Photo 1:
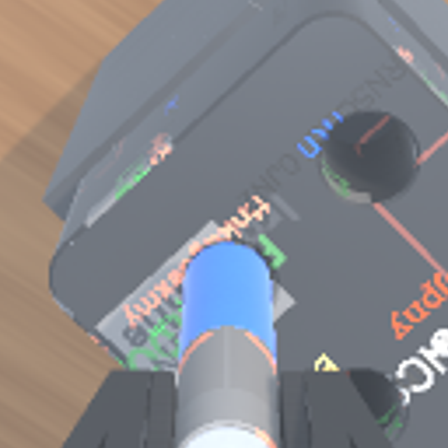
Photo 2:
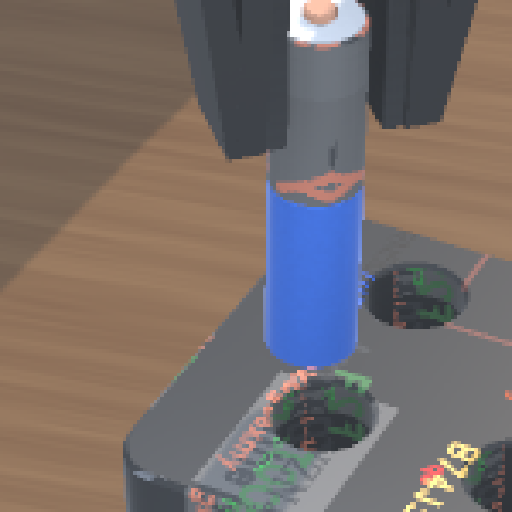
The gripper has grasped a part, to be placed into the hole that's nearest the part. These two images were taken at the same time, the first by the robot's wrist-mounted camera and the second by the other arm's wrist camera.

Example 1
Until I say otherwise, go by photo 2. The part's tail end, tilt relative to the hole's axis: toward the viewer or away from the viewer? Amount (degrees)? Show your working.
Tip at [311, 340]
30 mm back along its center line: [316, 126]
If it were straight, that would be at [307, 122]
The difference has a component of 3.2 px toward the viewer
At about 5.37 px/mm, that's 3.2 / 5.37 = 0.6 mm
Its tail end leans asin(0.6 / 30) = 1° that way, so its tip points away from the viewer
So: toward, 1°
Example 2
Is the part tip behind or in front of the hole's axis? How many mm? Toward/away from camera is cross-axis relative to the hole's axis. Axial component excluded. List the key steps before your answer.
Photo 2: tip at [311, 340], hole at [322, 414]
Photo 1: tip at [227, 282], hole at [229, 285]
Let g be the gap along the axis, d the offset away from photo 2's camera, and s the offset to the right in photo 2
s ≈ -1.2 mm
In photo 2 it looks 8.4 mm out along the axis: 0.76 g + 0.65 d = 8.4
In photo 1 it looks -0.4 mm out along the axis: 0.38 g - 0.89 d + 0.23 s = -0.4
Solving: g = 8.0 mm, d = 3.6 mm
So: behind, 3.6 mm
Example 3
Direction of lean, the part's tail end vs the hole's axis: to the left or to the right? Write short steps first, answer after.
Tip at [311, 340]
30 mm back along its center line: [316, 126]
If it were straight, that would be at [307, 122]
The difference has a component of 9.5 px to the right
At about 9.43 px/mm, that's 9.5 / 9.43 = 1.0 mm
Its tail end leans asin(1.0 / 30) = 2° that way, so its tip points to the left
So: right
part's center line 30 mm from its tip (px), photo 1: [227, 401]
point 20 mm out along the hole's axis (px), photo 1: [224, 352]
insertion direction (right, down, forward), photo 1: [0.03, -0.23, 0.97]
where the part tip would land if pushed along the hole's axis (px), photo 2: [312, 394]
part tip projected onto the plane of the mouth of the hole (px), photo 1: [229, 258]
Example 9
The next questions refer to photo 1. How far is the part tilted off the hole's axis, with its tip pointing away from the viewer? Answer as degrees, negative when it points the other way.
-2
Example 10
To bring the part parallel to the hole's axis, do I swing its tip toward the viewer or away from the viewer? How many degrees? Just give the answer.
away, 2°
